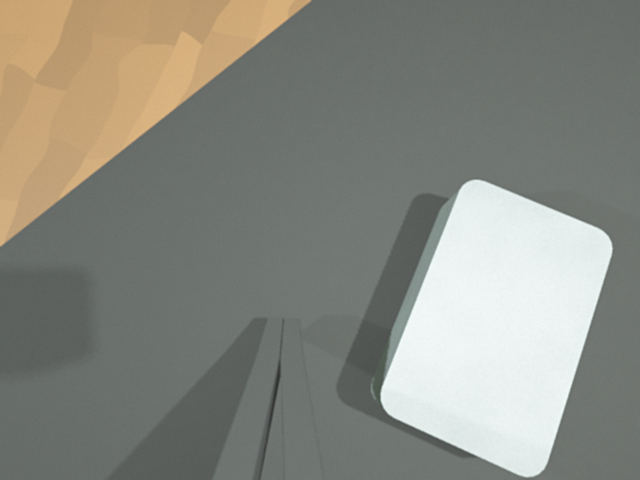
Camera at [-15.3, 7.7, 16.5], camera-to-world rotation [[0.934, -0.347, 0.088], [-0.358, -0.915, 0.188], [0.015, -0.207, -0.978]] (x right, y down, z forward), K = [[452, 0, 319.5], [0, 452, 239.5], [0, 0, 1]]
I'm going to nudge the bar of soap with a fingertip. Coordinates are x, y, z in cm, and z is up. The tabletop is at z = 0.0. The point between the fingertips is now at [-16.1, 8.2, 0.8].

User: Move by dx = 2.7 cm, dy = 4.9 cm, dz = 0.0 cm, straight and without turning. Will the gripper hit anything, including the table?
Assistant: No
